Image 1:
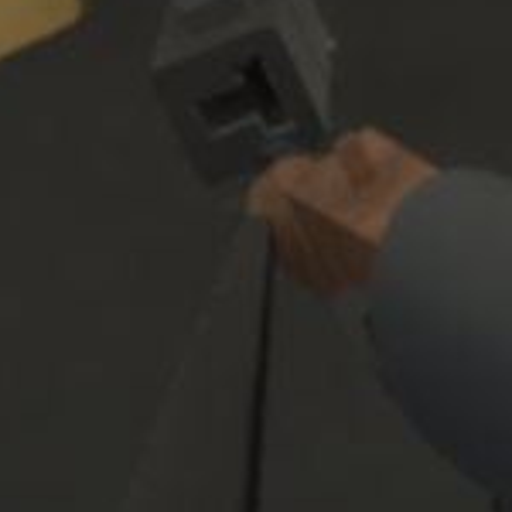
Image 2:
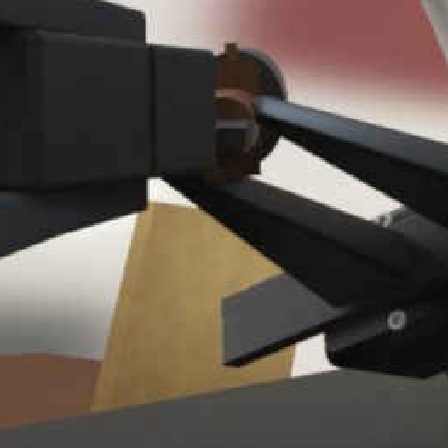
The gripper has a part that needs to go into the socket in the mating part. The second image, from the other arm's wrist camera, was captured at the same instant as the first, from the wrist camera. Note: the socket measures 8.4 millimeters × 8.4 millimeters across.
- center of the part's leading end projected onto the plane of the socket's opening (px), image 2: (148,143)
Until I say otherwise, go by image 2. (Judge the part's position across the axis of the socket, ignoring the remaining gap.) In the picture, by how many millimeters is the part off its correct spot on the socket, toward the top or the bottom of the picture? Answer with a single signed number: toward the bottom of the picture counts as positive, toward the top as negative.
+3.9 mm
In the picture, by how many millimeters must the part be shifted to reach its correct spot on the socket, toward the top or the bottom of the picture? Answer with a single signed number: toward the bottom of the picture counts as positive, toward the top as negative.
-3.9 mm
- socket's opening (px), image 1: (238,106)
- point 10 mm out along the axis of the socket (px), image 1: (230,156)
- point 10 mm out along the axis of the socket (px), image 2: (215,111)
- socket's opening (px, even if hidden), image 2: (160,111)
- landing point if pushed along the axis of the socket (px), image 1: (268,131)
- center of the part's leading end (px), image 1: (261,195)
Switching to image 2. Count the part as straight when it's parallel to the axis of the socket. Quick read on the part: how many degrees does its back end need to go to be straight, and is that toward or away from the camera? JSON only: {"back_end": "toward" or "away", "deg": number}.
{"back_end": "toward", "deg": 31}
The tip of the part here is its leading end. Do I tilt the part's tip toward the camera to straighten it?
No.
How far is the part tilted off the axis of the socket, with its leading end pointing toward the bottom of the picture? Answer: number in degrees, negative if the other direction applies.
7
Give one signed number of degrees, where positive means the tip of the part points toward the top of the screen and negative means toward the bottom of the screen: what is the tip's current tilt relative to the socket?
-7
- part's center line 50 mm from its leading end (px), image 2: (241,105)
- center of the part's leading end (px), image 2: (214,139)
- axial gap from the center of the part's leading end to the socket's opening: 12.1 mm
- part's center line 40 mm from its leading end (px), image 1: (473,315)
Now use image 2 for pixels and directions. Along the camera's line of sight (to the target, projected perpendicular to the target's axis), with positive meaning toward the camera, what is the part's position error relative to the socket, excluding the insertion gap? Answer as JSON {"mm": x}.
{"mm": -1.8}
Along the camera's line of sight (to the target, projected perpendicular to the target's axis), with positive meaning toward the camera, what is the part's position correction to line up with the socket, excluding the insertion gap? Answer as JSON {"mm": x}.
{"mm": 1.8}
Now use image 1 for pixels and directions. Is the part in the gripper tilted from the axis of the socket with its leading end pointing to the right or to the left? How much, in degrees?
left, 23°
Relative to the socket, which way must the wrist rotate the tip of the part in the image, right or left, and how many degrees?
Right, 23 degrees
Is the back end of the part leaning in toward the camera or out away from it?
toward
